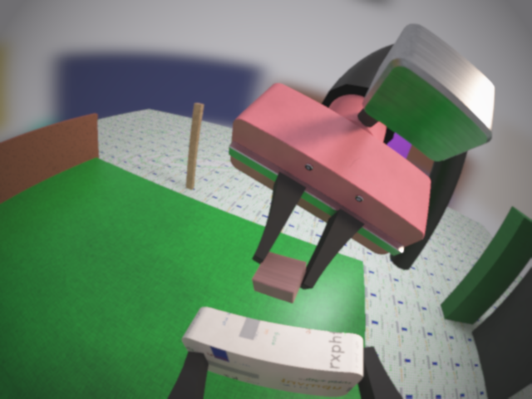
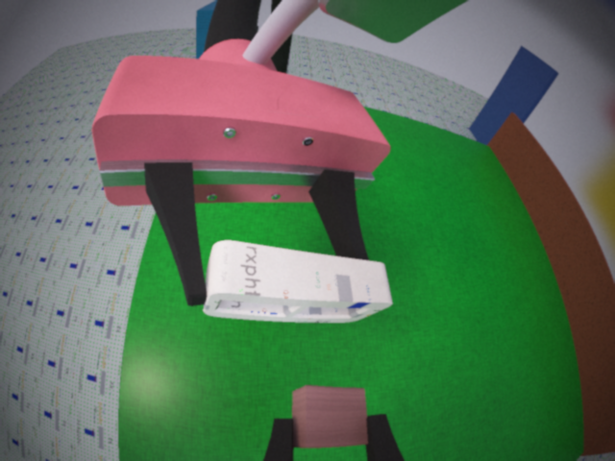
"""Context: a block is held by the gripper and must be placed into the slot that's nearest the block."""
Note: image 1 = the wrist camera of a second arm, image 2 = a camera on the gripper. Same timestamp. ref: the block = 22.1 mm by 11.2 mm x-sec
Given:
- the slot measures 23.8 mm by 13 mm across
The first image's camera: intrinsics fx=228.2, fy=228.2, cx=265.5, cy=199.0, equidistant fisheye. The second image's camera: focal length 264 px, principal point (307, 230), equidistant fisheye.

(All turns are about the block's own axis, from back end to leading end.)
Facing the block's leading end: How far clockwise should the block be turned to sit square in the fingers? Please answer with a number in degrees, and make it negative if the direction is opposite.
25
